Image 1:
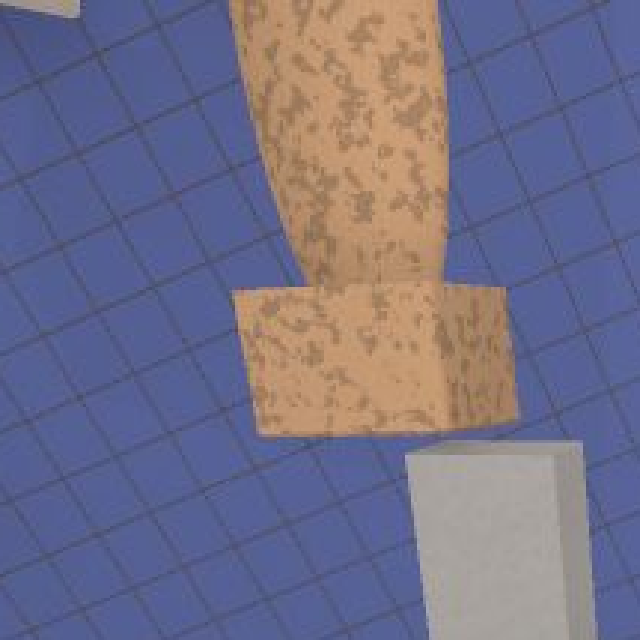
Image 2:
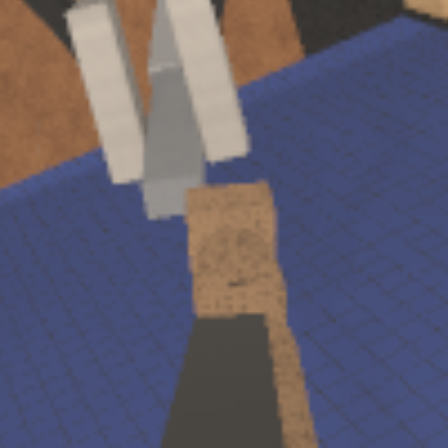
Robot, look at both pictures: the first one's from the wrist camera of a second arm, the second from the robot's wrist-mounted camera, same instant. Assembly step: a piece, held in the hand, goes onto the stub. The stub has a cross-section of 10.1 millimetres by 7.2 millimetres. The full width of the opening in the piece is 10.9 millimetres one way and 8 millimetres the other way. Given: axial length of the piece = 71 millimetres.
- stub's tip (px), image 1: (497, 447)
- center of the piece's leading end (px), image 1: (395, 429)
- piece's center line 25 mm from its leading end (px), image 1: (337, 37)
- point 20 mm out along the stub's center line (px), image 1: (463, 119)
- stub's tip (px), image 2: (172, 197)
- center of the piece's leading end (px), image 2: (228, 213)
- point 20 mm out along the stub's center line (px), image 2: (170, 251)
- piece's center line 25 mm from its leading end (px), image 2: (238, 289)
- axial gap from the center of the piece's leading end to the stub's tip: 1 mm
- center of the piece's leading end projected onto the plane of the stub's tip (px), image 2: (228, 212)
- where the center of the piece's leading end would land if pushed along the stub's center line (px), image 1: (397, 437)

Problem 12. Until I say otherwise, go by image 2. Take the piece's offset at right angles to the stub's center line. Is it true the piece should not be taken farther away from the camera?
Yes

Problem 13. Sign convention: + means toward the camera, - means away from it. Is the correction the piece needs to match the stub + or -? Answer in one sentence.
The correction is +.

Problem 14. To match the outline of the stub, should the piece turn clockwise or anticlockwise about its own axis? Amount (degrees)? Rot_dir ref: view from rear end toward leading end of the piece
anticlockwise, 6°

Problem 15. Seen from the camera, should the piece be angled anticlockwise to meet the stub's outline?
Yes

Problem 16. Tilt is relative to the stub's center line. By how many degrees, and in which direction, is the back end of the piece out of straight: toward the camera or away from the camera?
2°, away from the camera

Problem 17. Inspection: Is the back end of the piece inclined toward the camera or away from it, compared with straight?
The back end is inclined 2° away from the camera.

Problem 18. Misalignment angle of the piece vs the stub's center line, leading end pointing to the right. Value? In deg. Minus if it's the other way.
-2

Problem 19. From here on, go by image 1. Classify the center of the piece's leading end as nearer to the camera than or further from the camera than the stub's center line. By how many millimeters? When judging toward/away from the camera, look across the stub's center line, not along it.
further, 8 mm
